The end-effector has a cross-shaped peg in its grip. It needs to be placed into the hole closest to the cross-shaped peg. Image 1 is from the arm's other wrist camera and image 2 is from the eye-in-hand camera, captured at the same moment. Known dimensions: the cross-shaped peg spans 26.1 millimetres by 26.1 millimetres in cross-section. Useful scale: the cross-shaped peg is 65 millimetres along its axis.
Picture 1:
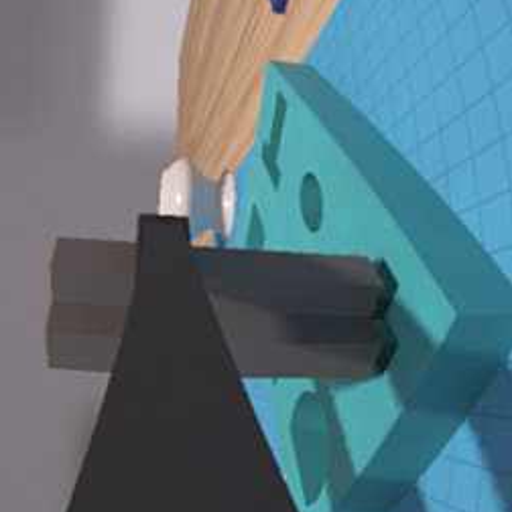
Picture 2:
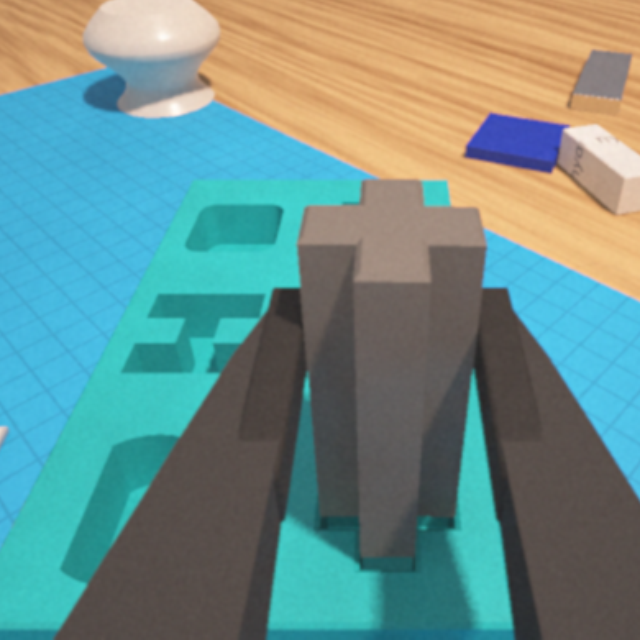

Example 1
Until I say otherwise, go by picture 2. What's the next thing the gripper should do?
It's lined up and straight, so push it straight in.
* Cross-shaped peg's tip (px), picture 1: (359, 318)
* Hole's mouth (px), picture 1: (367, 318)
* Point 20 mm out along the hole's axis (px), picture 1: (281, 316)
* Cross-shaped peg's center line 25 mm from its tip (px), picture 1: (249, 314)
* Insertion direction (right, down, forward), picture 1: [1.00, 0.05, 0.05]
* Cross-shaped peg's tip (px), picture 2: (387, 496)
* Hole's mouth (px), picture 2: (387, 501)
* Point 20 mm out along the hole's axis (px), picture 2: (387, 436)
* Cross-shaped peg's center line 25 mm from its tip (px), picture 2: (389, 411)
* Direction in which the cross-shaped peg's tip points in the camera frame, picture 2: [-0.01, 0.82, 0.57]
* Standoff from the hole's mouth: 0.2 cm
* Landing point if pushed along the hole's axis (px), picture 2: (387, 502)
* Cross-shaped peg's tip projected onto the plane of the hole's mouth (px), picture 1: (367, 318)
